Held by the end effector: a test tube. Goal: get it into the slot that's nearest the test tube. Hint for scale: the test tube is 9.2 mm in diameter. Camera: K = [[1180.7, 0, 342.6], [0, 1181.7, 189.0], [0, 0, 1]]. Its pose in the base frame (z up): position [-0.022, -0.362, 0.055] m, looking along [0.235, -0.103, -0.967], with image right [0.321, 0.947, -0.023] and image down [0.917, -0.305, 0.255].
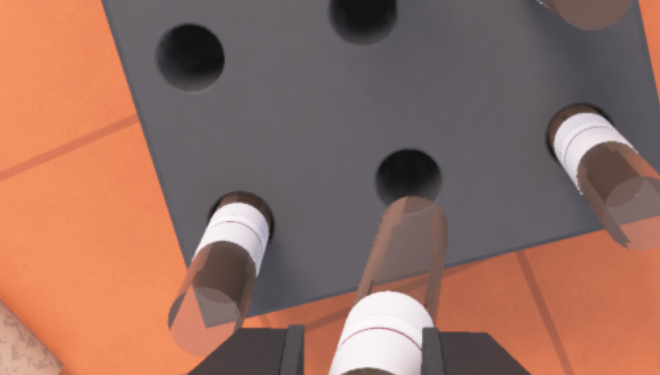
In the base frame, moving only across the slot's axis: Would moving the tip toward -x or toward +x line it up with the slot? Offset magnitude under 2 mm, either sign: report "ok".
ok
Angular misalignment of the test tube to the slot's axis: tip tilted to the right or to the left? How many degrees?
Right, 6°
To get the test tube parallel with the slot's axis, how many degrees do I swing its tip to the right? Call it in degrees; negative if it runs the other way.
-6
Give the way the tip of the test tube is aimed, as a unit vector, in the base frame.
[0.03, 0.10, -0.99]
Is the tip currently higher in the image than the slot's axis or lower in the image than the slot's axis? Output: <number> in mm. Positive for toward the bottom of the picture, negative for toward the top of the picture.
-0.5
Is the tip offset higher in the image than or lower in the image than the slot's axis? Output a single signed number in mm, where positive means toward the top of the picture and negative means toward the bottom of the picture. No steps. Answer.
0.5
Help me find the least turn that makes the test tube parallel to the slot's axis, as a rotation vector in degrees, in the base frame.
[-6, 2, 0]
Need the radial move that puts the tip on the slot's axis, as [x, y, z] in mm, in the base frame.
[0.5, -0.1, 0.0]
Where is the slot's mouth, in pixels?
(408, 181)
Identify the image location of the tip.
(414, 227)
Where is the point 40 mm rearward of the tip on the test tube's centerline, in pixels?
(388, 339)
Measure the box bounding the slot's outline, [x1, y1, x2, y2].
[376, 149, 441, 213]
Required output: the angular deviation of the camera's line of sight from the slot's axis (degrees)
15°
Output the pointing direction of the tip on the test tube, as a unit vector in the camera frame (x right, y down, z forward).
[0.13, -0.26, 0.96]
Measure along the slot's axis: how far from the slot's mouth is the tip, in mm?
Can't tell exactly when looking along the axis: about 20 to 39 mm. A side view would settle it.
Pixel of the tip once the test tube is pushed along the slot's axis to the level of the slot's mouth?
(408, 178)
